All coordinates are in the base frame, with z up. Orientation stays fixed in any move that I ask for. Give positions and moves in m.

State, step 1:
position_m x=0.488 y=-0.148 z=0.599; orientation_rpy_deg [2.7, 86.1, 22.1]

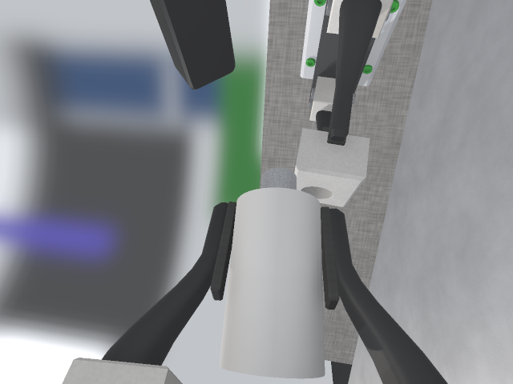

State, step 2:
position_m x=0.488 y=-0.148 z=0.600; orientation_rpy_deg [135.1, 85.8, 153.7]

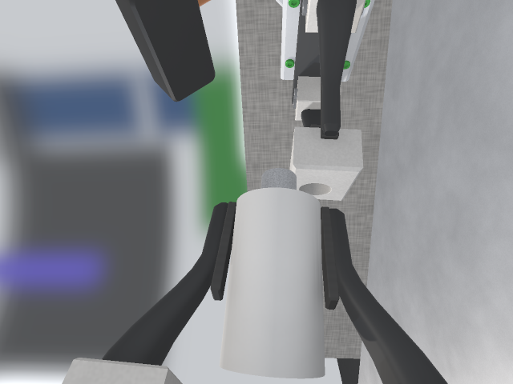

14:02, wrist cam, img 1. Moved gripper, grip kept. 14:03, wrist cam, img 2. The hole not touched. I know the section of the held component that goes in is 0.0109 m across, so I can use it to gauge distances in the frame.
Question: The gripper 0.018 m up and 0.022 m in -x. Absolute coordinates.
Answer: x=0.466 y=-0.148 z=0.618
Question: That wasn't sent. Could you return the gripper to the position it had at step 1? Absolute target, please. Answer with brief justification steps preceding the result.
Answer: Now at x=0.488 y=-0.148 z=0.600
Move by x=0.000 y=0.000 z=-0.001
x: 0.488 + 0.000 = 0.488
y: -0.148 + 0.000 = -0.148
z: 0.600 - 0.001 = 0.599
So: x=0.488 y=-0.148 z=0.599
